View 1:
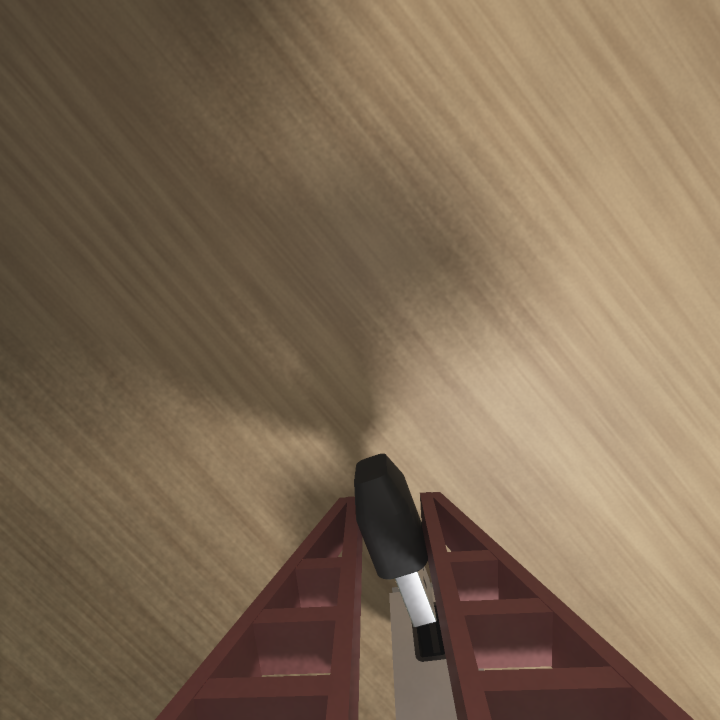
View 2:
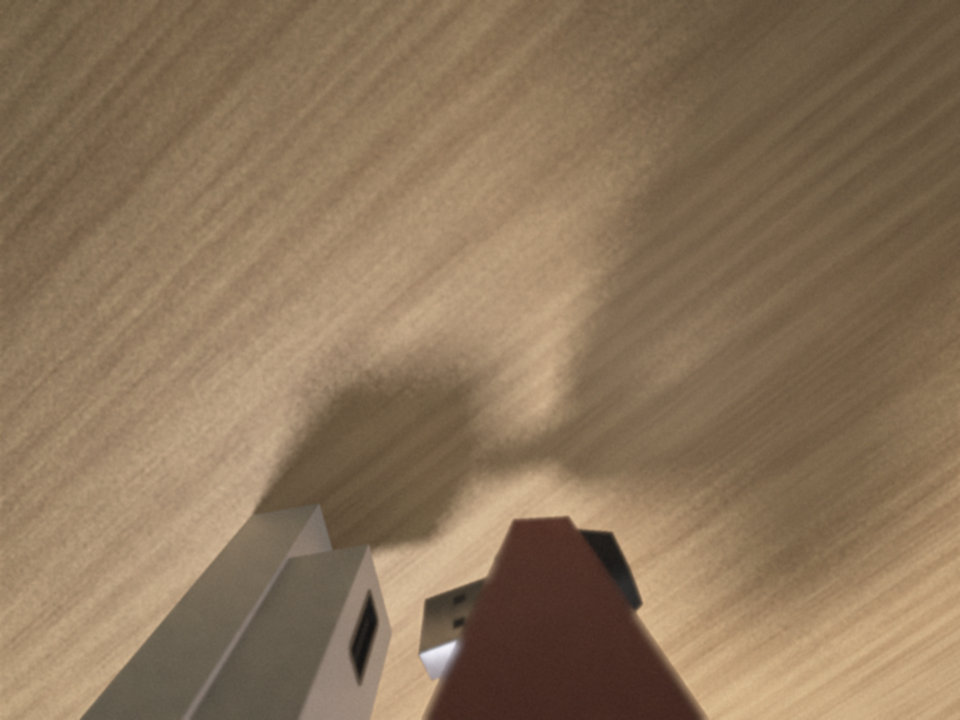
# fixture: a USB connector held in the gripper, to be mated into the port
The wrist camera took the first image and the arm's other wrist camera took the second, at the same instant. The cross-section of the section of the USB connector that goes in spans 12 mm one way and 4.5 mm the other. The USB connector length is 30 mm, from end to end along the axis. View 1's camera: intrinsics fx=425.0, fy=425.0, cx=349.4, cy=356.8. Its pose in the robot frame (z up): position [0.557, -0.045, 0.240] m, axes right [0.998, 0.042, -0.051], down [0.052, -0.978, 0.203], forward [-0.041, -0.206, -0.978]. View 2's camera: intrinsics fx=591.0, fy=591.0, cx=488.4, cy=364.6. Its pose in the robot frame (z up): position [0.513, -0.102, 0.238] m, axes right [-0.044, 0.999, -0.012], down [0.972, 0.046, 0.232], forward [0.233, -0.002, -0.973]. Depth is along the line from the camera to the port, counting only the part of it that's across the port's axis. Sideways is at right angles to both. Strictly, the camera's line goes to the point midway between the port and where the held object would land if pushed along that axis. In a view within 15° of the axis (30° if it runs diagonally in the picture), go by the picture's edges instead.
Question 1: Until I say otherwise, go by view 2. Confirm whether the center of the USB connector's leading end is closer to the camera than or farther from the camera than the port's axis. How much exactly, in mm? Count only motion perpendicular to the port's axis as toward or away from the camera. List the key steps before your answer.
View 2: tip at (427, 637), port at (364, 634)
View 1: tip at (422, 602), port at (428, 629)
Let g be the gap along the axis, d the offset away from view 2's camera, and s the offset downward in view 2
s ≈ 1.7 mm
In view 2 it looks 8.4 mm out along the axis: 0.95 g + 0.31 d = 8.4
In view 1 it looks -0.3 mm across the axis (right is positive): 0.61 d + 0.79 s = -0.3
Solving: g = 9.7 mm, d = -2.7 mm
Answer: 2.7 mm closer
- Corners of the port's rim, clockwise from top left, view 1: (414, 607), (436, 605), (445, 654), (420, 657)
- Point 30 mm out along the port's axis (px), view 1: (404, 500)
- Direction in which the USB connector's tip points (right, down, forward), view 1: [0.35, 0.93, 0.12]
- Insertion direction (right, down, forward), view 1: [0.19, 0.96, 0.19]
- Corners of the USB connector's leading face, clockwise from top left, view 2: (423, 598), (435, 623), (430, 682), (417, 654)
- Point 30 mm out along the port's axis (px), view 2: (568, 601)
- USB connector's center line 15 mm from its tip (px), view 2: (527, 601)
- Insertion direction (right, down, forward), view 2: [-0.98, 0.18, 0.06]
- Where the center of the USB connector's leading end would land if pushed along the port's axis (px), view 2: (359, 648)
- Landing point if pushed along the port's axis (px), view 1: (429, 643)
